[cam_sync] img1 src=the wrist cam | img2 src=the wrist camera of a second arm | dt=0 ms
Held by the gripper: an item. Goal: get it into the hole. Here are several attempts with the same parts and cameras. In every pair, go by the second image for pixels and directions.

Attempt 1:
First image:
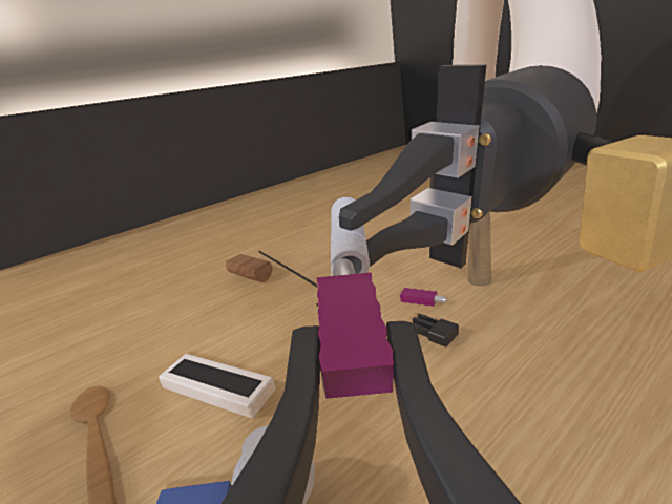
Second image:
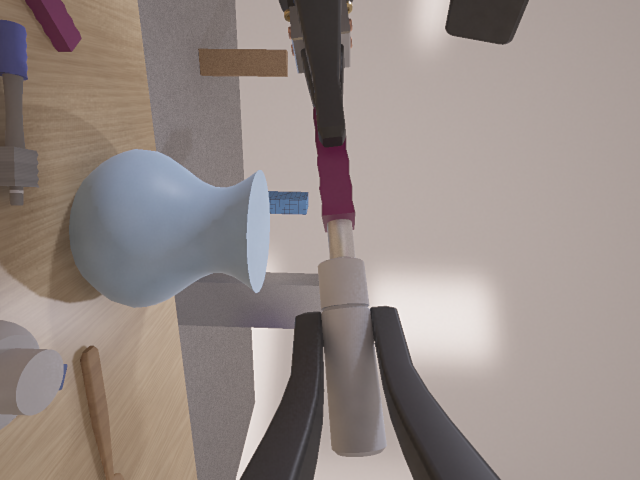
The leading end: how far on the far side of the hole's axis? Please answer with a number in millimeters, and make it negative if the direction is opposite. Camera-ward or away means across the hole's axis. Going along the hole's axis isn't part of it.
2.4
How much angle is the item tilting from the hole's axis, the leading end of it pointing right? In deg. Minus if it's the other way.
0.0
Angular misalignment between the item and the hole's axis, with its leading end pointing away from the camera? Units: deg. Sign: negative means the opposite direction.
3.4

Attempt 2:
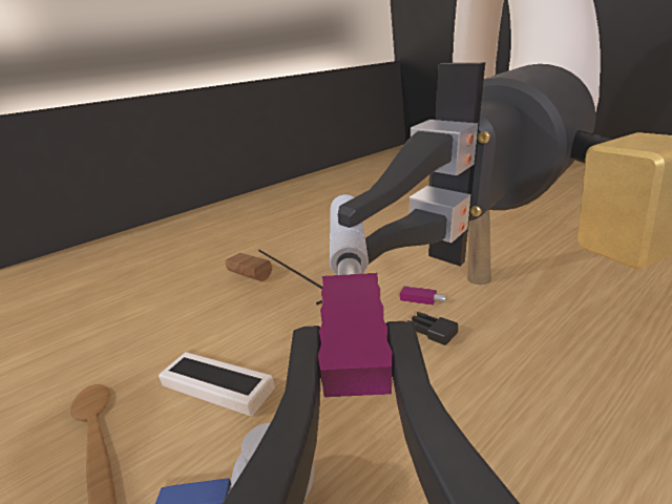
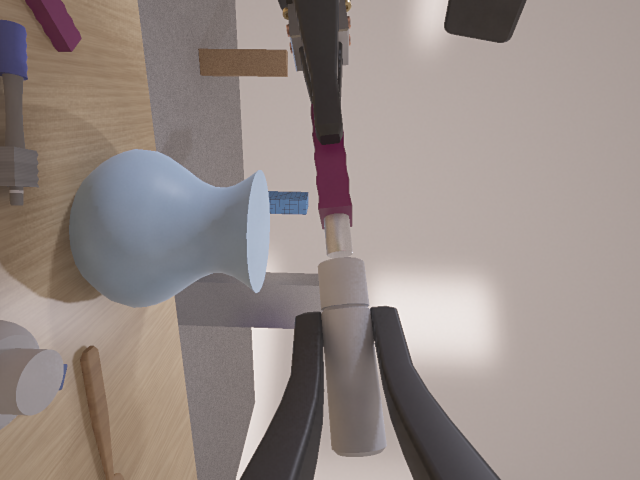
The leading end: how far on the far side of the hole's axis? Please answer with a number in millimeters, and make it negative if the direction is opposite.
0.0
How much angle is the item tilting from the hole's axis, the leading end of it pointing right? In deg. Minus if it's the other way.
0.0
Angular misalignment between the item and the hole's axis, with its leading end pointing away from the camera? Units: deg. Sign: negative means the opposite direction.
0.0

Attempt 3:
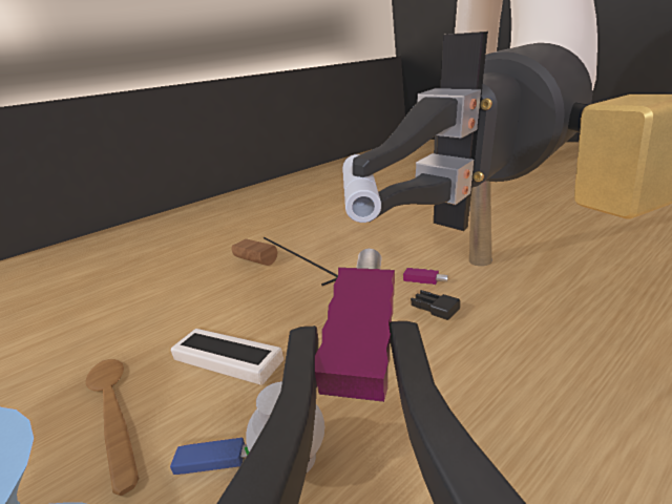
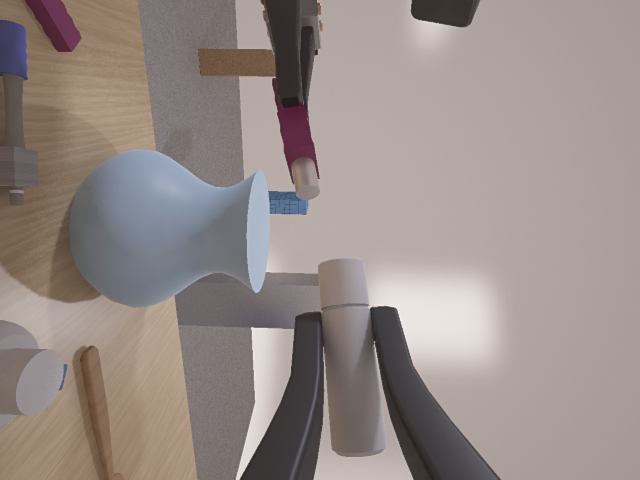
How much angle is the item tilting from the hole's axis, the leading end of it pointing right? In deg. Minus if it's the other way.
6.5
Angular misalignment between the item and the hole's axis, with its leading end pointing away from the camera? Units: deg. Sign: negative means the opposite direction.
-10.8
